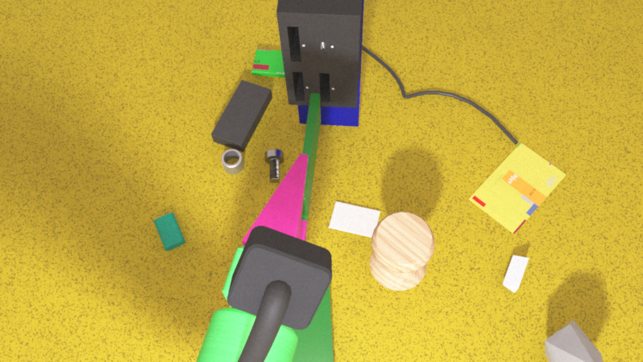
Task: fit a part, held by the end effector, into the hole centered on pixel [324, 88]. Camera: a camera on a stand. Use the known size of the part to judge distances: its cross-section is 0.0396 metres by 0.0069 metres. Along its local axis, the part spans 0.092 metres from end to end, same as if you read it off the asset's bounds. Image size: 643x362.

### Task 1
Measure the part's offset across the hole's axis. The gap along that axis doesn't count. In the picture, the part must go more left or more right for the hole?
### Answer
More right
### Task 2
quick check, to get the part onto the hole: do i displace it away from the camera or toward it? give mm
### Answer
toward the camera, 6 mm
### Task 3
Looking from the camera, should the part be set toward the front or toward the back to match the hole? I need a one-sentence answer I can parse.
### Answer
It should be set toward the front.
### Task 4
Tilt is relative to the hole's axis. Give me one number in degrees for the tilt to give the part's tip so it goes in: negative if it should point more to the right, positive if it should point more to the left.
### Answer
+1.9°
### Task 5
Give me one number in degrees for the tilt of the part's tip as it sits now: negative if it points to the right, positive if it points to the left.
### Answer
-1.9°
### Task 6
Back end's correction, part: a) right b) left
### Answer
a
